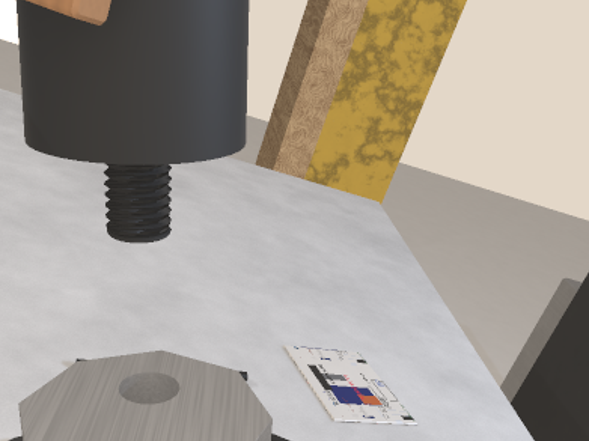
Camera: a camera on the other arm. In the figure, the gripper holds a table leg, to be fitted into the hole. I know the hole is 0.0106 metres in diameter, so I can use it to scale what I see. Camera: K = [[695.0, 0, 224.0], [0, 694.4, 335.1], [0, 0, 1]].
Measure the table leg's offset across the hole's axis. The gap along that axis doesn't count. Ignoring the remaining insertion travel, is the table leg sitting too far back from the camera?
No.
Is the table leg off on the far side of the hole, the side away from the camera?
No
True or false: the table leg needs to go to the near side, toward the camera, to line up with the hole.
False
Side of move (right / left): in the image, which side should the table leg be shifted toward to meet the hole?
Right
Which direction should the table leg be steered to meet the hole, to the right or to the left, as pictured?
It should be steered to the right.
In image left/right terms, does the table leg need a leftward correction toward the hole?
No
